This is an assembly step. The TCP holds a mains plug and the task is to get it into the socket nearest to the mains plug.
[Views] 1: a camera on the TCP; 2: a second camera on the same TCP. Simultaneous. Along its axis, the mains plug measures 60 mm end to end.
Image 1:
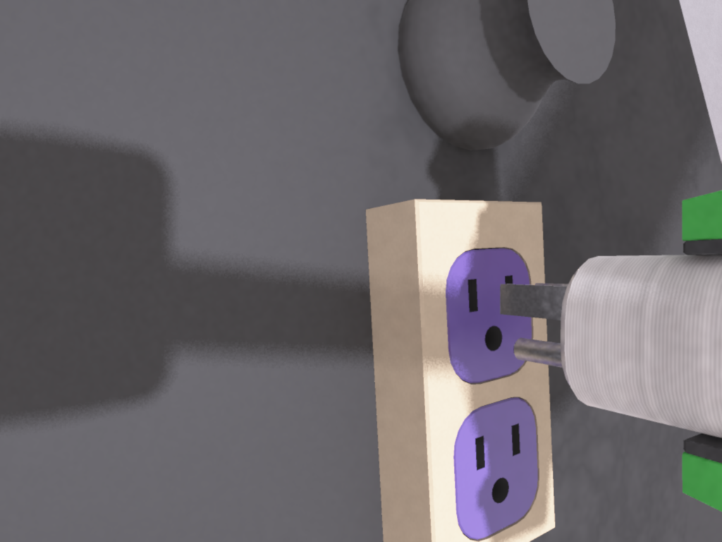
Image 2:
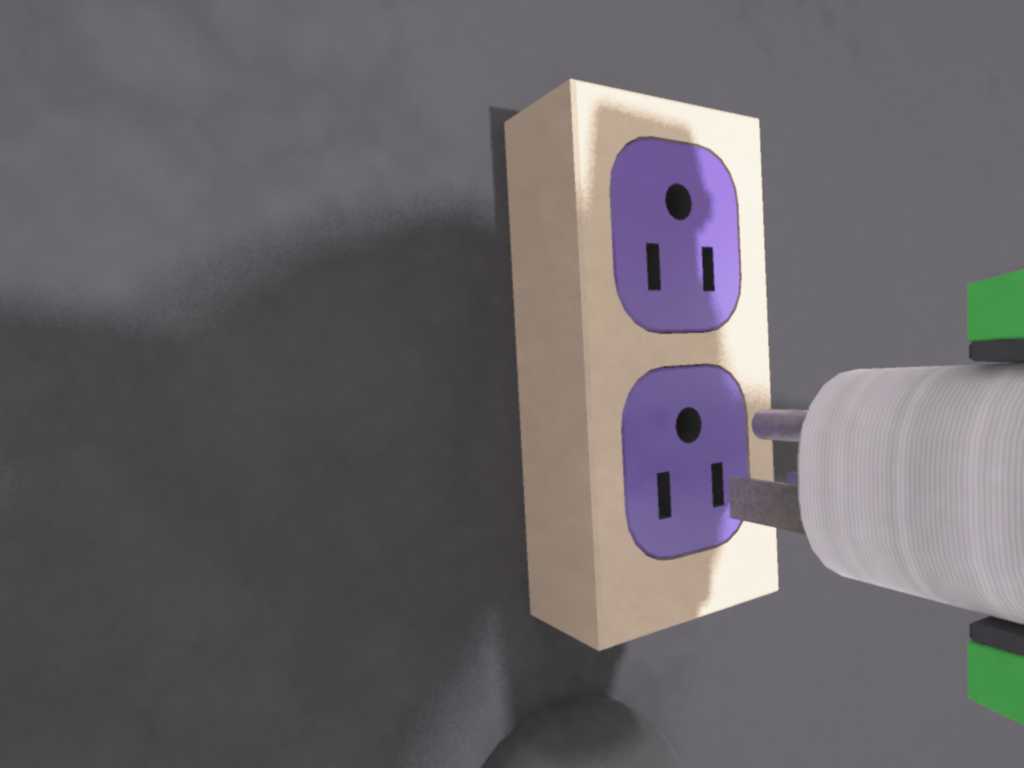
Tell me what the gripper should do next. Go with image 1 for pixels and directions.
Swing the mains plug's tail end 4° towards the camera, pivoting on its tip. Roll it 4° counterclockwise, as seen from its tail end. Move the mains plug 1.0 mm up in the image and 3.9 mm away from the camera. Then slide it straight in.
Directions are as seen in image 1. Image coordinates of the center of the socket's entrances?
(492, 314)
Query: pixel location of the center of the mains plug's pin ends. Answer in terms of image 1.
(518, 321)
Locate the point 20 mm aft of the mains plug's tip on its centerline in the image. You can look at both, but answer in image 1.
(614, 331)
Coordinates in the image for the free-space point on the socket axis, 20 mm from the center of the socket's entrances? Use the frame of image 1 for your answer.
(568, 321)
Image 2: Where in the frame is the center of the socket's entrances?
(690, 459)
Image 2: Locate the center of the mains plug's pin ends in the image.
(760, 461)
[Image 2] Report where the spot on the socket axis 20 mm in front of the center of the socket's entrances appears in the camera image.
(795, 472)
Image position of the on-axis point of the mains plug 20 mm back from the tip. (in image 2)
(881, 474)
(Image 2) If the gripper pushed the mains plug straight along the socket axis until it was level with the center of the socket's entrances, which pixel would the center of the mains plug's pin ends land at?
(707, 455)
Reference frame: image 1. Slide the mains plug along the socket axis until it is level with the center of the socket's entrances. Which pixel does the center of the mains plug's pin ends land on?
(480, 317)
